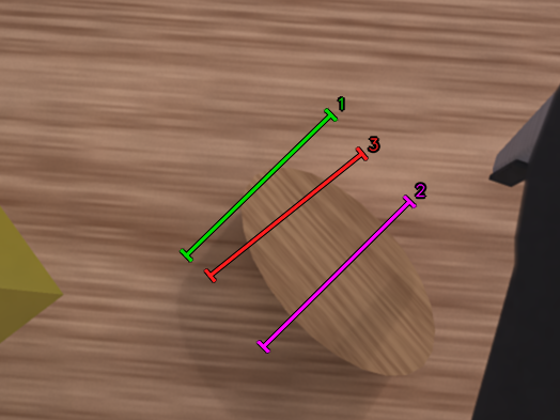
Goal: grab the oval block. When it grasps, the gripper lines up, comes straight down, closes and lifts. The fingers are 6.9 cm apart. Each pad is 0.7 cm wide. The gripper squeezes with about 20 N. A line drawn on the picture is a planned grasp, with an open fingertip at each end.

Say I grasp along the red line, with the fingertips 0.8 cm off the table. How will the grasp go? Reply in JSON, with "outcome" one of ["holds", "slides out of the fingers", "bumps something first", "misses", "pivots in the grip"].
{"outcome": "holds"}
